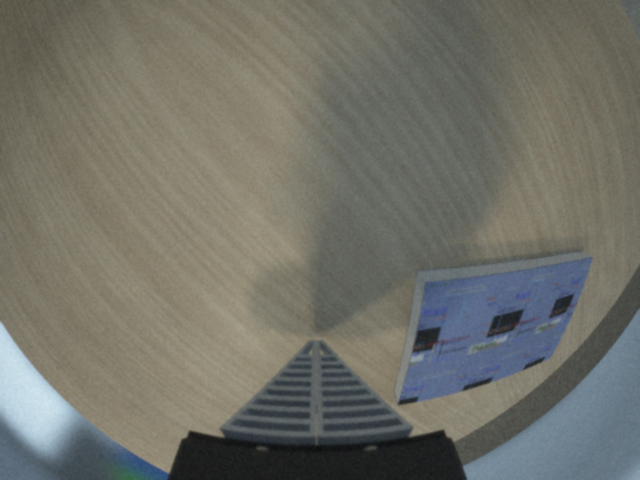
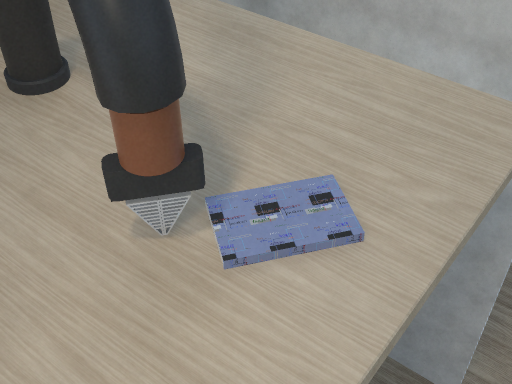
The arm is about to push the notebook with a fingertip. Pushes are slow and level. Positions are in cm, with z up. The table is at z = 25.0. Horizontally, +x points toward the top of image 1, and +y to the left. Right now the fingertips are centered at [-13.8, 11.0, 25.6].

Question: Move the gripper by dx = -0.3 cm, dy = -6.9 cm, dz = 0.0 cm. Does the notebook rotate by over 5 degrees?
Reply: No.
